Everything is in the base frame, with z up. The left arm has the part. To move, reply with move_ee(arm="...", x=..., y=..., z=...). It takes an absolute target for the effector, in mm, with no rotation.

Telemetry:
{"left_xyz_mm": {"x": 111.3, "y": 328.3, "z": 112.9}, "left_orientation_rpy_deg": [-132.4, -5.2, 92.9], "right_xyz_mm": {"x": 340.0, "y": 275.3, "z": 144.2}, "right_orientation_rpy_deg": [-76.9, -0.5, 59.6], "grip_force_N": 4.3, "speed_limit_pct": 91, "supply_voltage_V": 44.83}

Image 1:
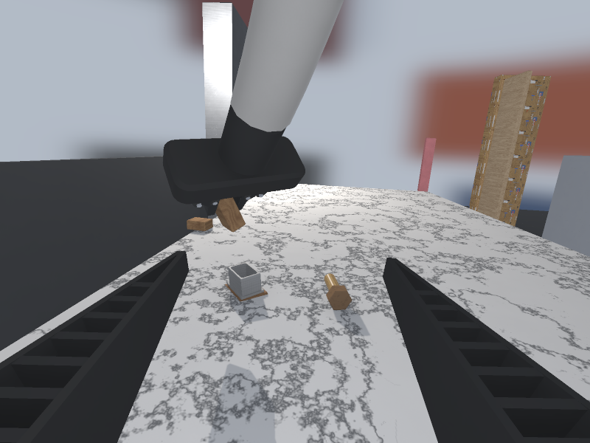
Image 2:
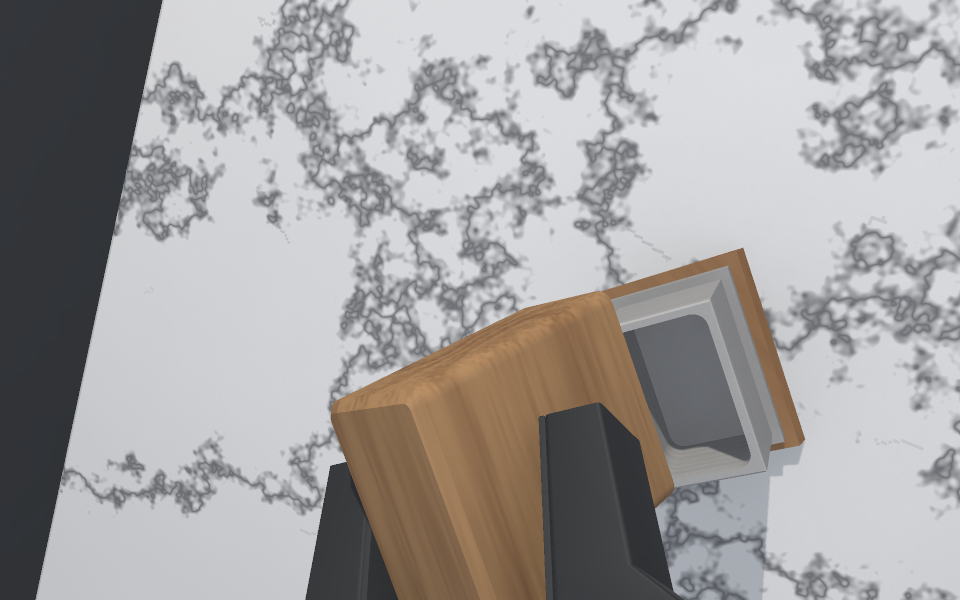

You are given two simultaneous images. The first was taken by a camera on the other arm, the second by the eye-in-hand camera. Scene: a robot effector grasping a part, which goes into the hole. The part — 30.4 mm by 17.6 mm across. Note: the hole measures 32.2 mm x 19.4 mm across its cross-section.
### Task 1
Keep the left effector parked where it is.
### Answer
move_ee(arm="left", x=111.3, y=328.3, z=112.9)
